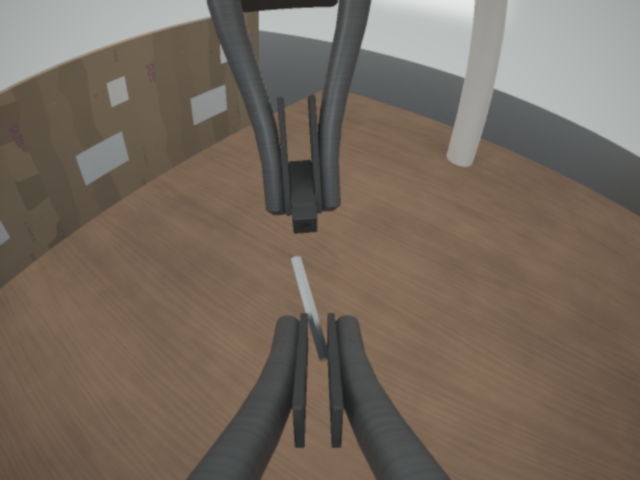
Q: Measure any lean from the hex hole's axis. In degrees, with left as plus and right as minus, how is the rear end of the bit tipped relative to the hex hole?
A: -10°
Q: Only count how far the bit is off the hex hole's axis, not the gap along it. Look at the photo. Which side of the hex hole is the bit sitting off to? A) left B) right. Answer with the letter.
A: A
